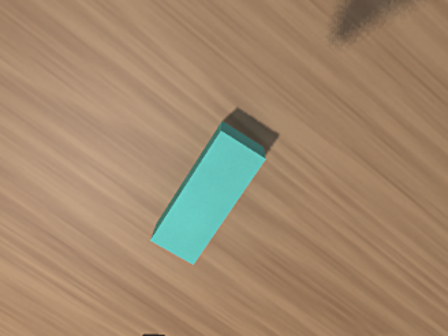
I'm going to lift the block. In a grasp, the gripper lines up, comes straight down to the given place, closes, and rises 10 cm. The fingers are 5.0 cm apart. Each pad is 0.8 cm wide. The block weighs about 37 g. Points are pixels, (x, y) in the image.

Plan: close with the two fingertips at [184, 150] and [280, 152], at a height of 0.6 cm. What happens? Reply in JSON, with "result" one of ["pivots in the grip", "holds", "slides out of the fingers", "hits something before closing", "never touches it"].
{"result": "holds"}
